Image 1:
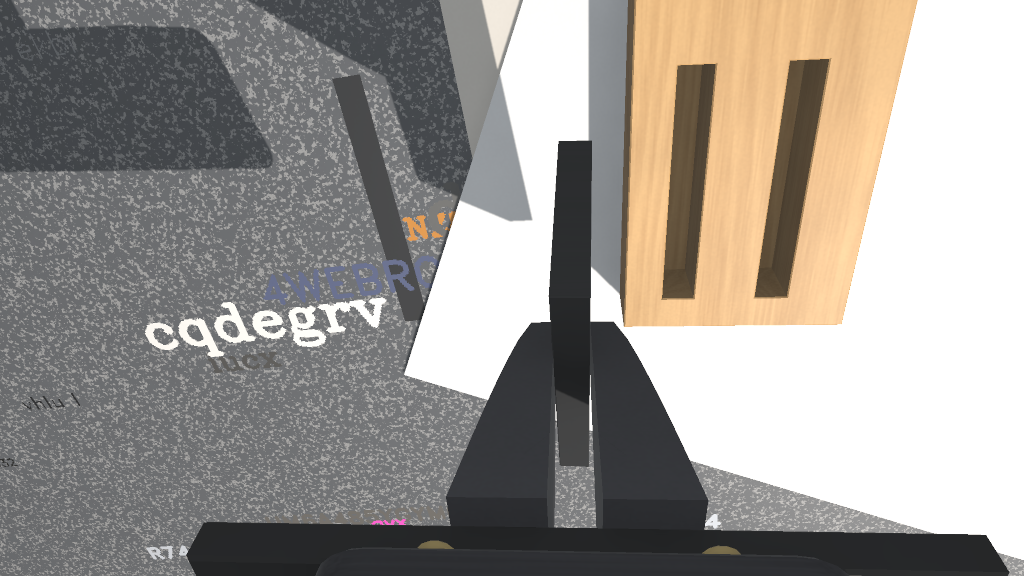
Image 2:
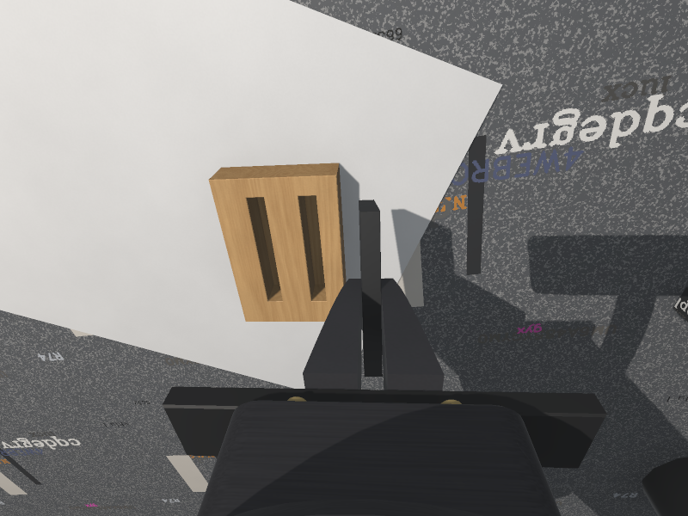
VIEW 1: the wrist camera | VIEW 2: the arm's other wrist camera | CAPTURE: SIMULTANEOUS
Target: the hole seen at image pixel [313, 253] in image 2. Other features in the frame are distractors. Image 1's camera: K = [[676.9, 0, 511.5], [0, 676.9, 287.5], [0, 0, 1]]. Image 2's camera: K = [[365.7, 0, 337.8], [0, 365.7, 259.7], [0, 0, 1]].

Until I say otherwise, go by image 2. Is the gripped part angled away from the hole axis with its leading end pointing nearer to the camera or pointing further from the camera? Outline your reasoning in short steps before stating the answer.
If it were straight, the gripped part would be seen about 34° from end-on
It's seen about 16° from end-on
Its rear end leans 34 - 16 = 18° nearer to the camera, so its leading end points further from the camera
So: further
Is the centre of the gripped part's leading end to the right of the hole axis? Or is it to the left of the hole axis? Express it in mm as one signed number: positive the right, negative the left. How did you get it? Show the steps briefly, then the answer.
Leading end at (367, 267), hole at (313, 253)
Gap along the axis ≈ 19.2 mm
Pushed straight in, it lands at (367, 245)
Its miss has a component of 52.9 px to the right
Scale that way ≈ 2.03 px/mm
Offset = 52.9 / 2.03 = 26.1 mm
So: +26.1
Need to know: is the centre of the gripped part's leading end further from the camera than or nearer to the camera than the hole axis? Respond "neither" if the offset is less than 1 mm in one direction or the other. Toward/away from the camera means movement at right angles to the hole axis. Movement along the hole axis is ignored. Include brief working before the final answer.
Image 2: leading end at (367, 267), hole at (313, 253)
Image 1: leading end at (576, 246), hole at (686, 192)
Let g be the gap along the axis, d the offset away from image 2's camera, and s the offset to the right in image 2
s ≈ 26.0 mm
In image 2 it looks 0.6 mm out along the axis: 0.54 g + 0.83 d - 0.11 s = 0.6
In image 1 it looks 2.2 mm out along the axis: 0.43 g - 0.77 d - 0.47 s = 2.2
Solving: g = 18.9 mm, d = -8.2 mm
So: nearer
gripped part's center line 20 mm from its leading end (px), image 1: (574, 315)
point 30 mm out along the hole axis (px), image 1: (708, 251)
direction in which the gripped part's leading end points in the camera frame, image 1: [0.08, -0.76, 0.64]
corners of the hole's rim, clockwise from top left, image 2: (298, 196), (316, 195), (326, 301), (311, 301)
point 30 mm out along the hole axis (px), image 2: (305, 290)
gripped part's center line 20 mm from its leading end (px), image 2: (369, 281)
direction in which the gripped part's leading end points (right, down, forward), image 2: [0.04, -0.25, 0.97]
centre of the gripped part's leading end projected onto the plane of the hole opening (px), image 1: (575, 210)
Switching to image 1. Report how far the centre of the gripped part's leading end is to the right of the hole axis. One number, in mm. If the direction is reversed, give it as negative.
-27.2
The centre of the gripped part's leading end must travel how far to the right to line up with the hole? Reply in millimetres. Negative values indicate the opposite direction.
+27.2
